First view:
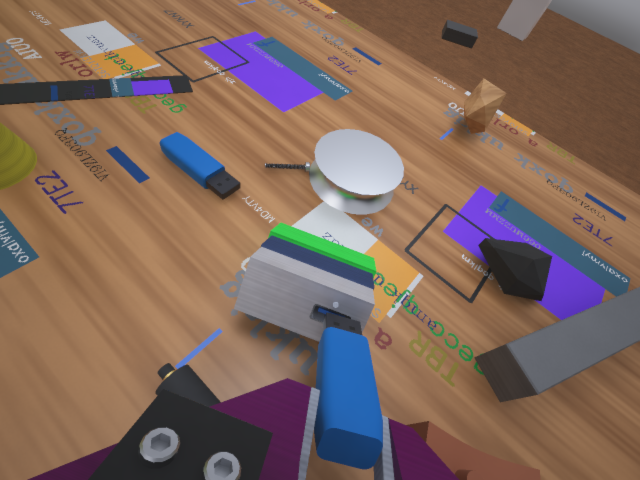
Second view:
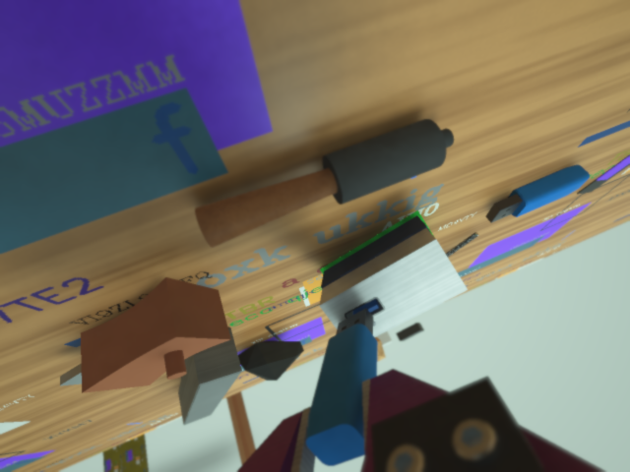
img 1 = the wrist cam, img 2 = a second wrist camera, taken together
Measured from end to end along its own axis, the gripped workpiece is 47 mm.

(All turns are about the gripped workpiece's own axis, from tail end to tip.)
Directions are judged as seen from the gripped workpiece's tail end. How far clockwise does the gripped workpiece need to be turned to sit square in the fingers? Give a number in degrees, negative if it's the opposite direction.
+3
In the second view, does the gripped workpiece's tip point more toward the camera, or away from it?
away
